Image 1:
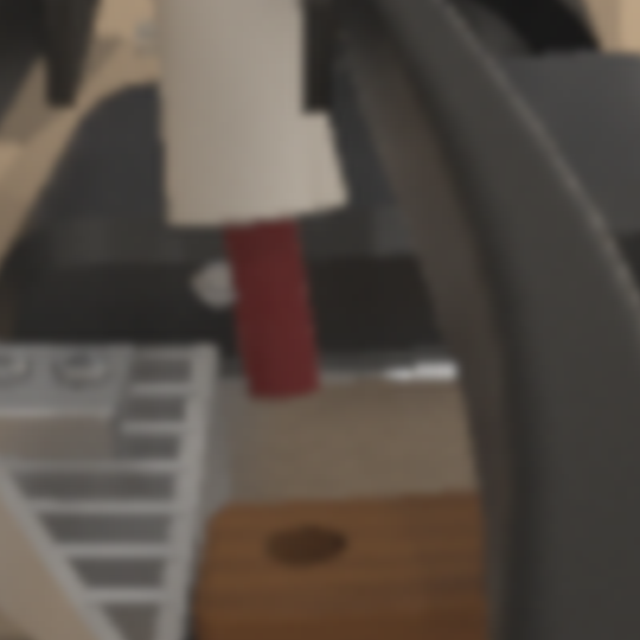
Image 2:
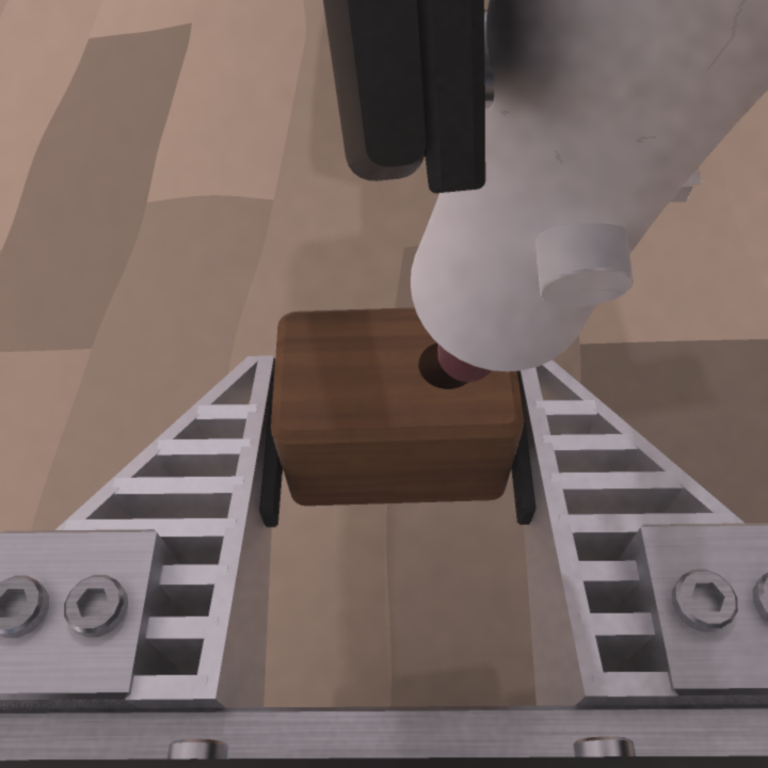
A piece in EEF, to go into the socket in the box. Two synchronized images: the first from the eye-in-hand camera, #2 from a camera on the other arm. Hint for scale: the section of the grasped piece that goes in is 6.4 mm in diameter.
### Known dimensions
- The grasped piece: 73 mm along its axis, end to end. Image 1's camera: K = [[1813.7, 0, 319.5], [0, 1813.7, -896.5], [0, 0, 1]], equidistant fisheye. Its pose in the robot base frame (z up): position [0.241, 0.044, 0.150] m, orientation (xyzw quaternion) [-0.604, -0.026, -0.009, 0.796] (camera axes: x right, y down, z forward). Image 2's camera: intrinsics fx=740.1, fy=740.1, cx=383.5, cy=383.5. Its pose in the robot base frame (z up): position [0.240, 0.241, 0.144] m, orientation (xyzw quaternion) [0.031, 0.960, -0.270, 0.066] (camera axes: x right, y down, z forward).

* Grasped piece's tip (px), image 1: (284, 393)
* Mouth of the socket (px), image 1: (304, 545)
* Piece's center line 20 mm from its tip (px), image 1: (252, 180)
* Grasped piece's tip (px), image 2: (466, 354)
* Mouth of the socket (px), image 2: (447, 364)
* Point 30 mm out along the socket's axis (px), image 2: (464, 181)
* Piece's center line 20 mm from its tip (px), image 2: (508, 269)
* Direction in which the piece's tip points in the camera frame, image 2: [-0.06, 0.30, 0.95]
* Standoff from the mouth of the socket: 12.4 mm
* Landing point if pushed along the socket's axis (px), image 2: (458, 412)
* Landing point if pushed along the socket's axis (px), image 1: (295, 508)

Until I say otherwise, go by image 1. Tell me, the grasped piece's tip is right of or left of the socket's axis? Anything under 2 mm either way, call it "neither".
neither

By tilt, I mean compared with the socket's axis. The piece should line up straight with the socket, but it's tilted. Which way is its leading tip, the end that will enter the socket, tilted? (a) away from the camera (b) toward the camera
b

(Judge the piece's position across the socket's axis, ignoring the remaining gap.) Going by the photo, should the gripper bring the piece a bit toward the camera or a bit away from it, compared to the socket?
A bit toward the camera, 7.0 mm.

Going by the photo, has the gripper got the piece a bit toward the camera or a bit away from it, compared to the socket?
A bit away from the camera, 7.0 mm.

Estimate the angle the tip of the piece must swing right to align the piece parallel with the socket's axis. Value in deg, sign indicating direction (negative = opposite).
-3

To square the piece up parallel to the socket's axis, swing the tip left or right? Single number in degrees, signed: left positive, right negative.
3

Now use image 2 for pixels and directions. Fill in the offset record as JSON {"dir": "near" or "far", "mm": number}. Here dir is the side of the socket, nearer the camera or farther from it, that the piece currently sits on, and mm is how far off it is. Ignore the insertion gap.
{"dir": "near", "mm": 6.8}

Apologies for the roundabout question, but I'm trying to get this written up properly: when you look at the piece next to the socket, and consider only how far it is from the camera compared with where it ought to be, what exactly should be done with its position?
Move it farther from the camera
